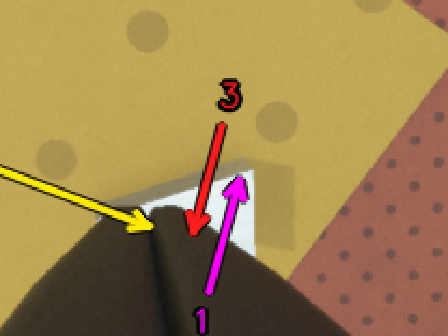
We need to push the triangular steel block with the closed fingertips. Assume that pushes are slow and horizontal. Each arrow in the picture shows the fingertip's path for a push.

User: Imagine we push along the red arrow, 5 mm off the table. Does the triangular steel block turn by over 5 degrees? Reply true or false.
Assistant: true
